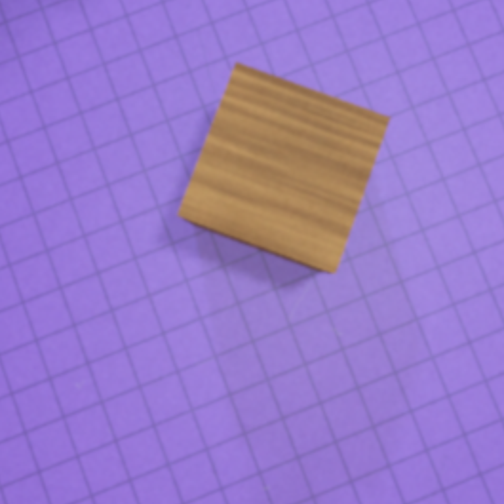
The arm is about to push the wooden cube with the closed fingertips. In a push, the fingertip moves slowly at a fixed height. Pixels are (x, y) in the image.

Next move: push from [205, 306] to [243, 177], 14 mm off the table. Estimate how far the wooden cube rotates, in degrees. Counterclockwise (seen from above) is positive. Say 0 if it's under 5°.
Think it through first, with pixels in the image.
In the image, it goes mostly up.
The center of mass is at [282, 176]. Projected to the push's height, it's at [281, 180].
The push's line passes left of the center of mass.
Pushing up, left of the center of mass, turns it clockwise.
Answer: -42
